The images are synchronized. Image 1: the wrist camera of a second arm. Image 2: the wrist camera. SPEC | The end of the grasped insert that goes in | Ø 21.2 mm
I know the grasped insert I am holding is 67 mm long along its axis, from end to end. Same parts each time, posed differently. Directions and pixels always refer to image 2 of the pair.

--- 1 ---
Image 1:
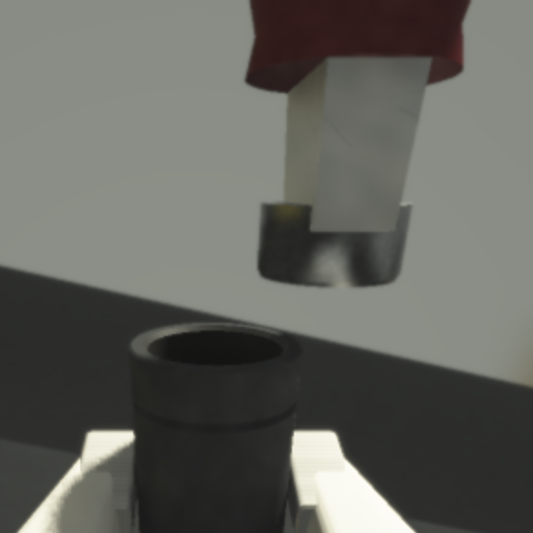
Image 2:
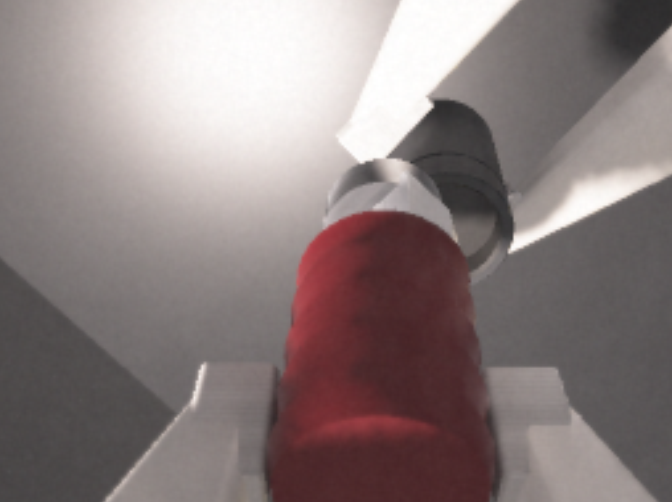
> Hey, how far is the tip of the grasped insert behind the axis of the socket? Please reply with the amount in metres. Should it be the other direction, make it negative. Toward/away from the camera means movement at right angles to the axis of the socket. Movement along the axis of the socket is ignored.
-0.0124
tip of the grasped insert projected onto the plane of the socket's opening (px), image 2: (384, 184)
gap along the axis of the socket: 0.0102 m

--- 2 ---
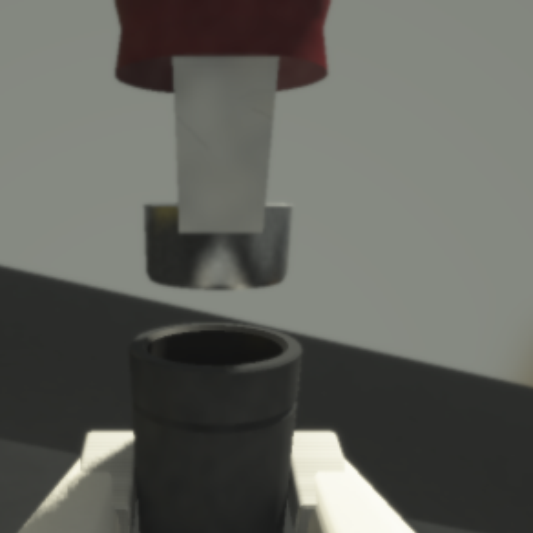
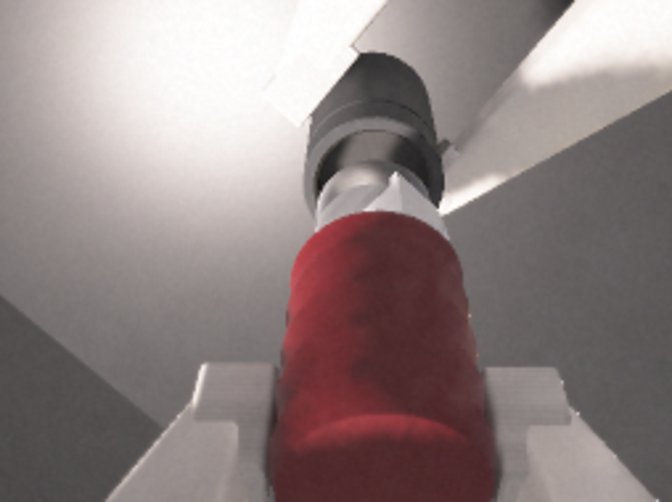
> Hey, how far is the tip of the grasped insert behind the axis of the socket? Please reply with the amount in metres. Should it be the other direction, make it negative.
0.0000
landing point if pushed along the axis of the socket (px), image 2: (373, 187)
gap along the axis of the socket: 0.0100 m

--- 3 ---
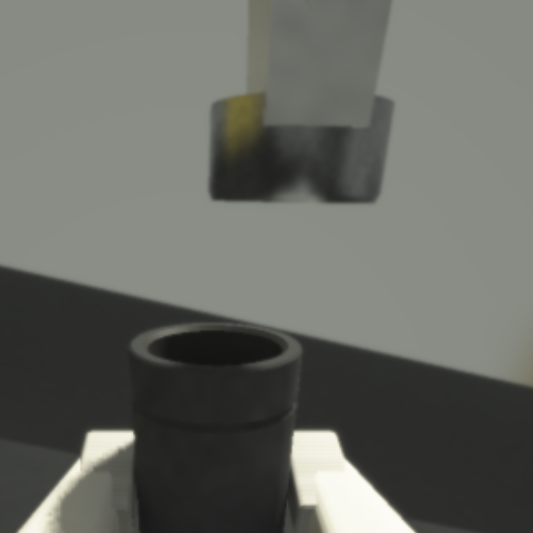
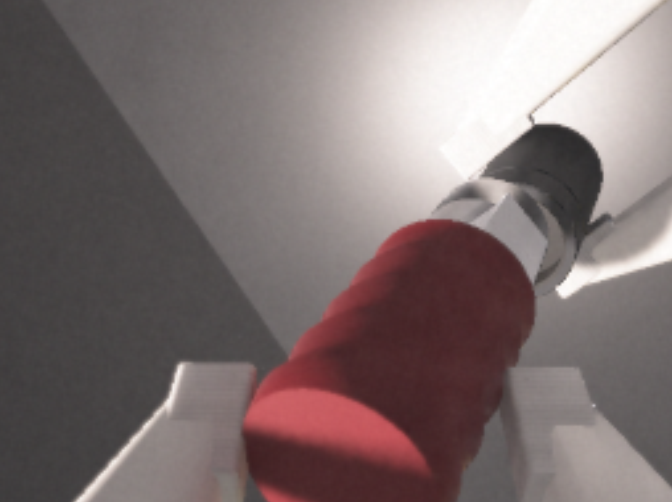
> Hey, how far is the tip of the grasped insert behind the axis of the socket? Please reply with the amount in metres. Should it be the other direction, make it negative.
-0.0117
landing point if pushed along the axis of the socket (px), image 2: (516, 189)
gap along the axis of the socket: 0.0207 m

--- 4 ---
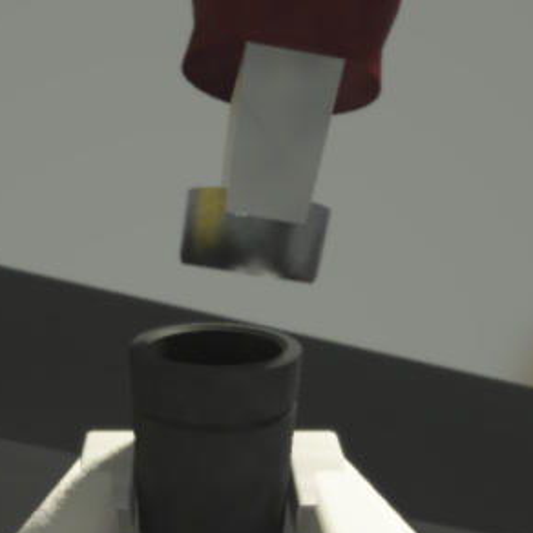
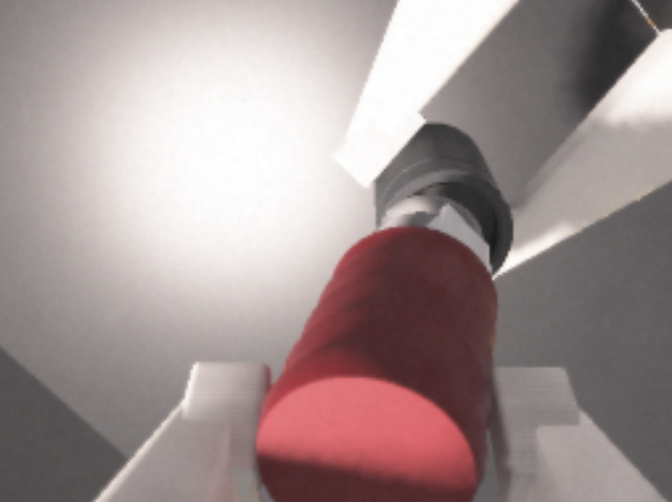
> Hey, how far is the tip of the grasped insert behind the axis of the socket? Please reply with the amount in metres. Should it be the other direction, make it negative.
-0.0034
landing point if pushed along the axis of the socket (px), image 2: (424, 227)
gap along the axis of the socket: 0.0105 m

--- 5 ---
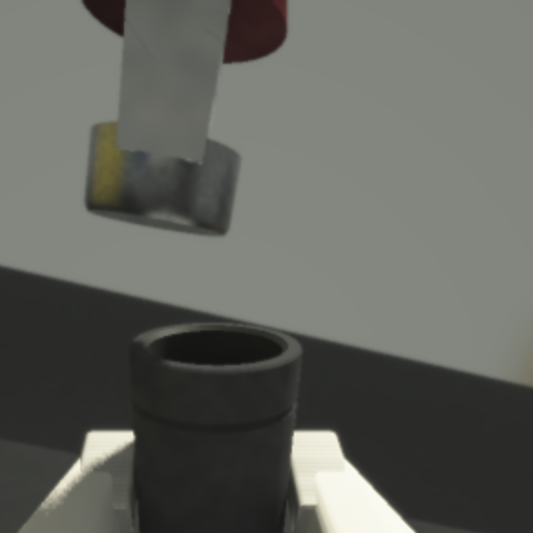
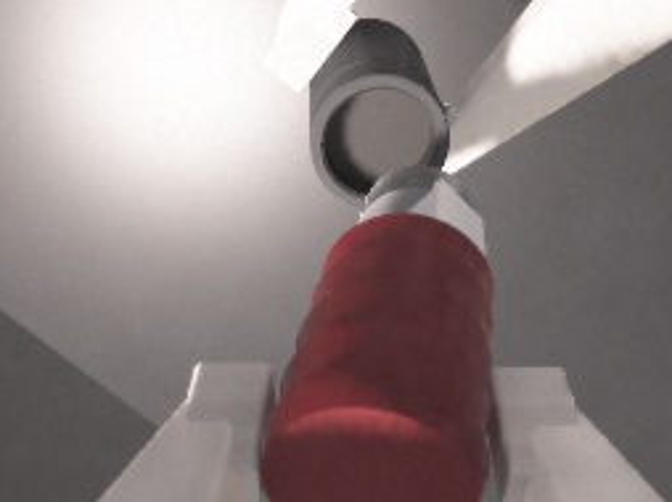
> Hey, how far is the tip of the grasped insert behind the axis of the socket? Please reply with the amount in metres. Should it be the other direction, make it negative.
0.0076
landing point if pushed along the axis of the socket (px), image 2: (409, 176)
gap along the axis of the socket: 0.0176 m

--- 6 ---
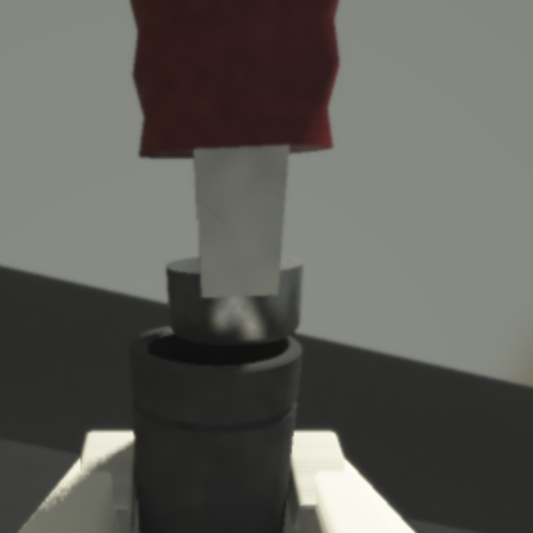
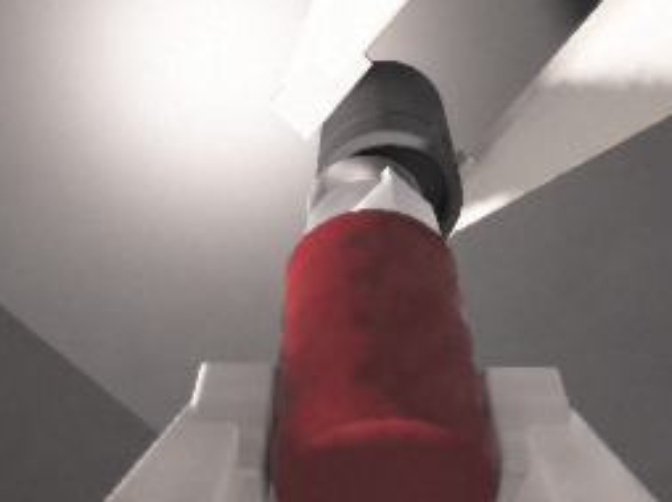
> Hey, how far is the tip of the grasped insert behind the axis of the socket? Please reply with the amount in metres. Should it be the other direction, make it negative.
-0.0004
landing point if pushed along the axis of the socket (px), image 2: (365, 203)
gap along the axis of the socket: 0.0017 m
